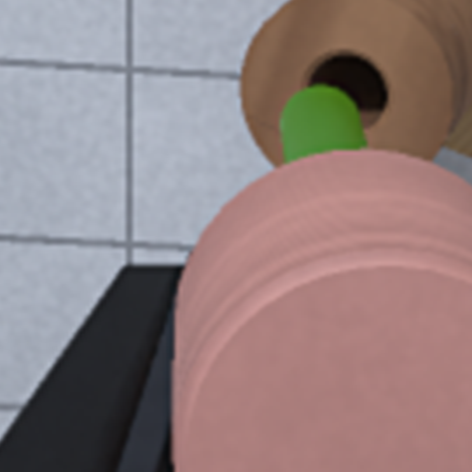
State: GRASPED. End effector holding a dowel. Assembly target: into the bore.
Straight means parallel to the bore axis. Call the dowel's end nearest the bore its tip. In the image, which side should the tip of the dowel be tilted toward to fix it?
Right

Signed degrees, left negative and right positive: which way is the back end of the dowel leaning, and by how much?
+14°

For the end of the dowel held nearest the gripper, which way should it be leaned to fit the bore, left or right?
left
